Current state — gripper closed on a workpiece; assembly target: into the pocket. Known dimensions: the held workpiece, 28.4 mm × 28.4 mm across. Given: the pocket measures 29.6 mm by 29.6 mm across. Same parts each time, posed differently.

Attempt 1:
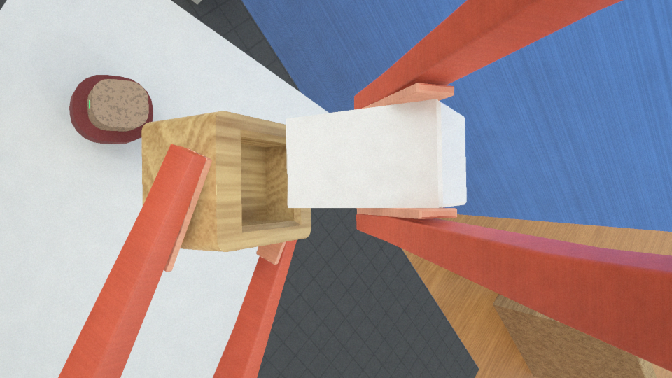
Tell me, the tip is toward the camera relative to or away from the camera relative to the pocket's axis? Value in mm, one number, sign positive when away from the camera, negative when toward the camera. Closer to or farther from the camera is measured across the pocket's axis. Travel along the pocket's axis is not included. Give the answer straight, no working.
3.0
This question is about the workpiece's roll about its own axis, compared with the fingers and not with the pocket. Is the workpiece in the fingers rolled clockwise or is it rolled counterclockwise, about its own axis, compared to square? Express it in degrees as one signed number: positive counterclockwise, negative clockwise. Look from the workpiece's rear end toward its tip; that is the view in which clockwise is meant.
0
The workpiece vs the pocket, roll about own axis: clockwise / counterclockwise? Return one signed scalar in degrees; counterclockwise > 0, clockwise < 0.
0
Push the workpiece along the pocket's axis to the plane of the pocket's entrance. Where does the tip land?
(278, 167)

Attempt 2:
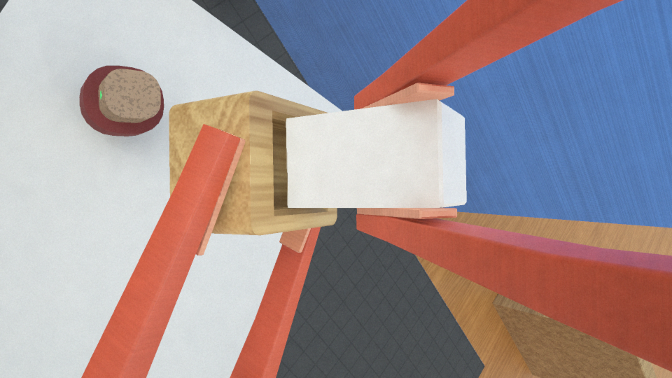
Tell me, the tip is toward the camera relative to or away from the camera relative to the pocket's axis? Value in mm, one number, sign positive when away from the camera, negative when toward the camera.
0.0
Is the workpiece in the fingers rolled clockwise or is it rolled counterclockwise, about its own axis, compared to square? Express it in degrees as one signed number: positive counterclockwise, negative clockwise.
0
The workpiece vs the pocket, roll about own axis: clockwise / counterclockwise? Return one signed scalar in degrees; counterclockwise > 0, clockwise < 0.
0
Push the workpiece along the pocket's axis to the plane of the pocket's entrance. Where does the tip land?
(302, 165)

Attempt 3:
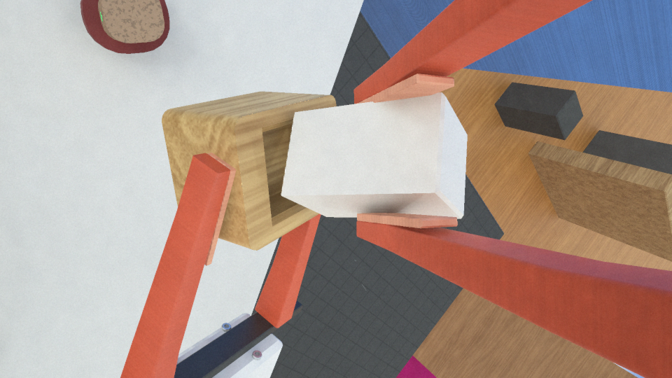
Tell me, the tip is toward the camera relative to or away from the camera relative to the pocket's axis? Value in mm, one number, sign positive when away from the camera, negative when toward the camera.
0.5
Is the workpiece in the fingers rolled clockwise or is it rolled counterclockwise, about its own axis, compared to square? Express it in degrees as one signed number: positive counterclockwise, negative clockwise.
-17
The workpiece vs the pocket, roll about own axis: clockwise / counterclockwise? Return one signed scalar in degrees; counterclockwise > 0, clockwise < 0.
-35
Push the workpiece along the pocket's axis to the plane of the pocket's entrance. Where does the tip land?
(301, 166)

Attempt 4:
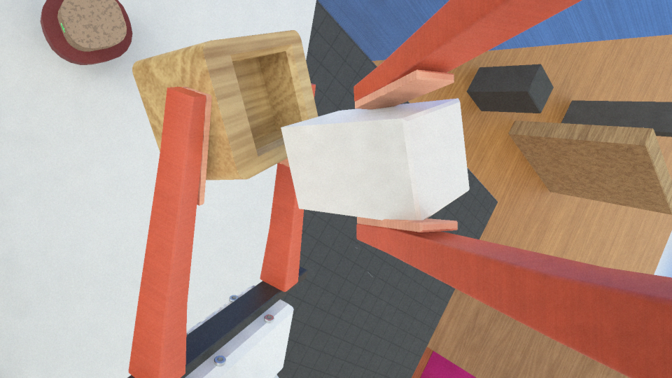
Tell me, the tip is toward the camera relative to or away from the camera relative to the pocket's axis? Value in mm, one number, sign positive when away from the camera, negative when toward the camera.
4.9
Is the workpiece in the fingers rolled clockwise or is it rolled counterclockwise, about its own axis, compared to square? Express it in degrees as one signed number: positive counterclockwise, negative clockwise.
18
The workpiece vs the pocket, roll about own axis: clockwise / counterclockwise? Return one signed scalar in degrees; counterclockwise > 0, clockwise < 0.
-3
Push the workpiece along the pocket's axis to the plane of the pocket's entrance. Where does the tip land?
(291, 159)

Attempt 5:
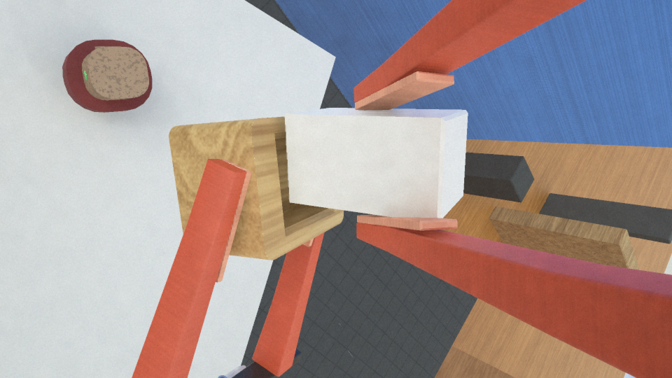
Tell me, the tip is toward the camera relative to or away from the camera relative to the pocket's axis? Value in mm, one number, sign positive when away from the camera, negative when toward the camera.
-1.5
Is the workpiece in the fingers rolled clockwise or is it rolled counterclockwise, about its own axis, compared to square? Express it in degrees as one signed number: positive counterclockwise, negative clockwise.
14
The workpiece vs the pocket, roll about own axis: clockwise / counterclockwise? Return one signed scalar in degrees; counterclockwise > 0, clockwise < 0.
2
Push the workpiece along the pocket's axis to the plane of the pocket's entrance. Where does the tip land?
(305, 152)
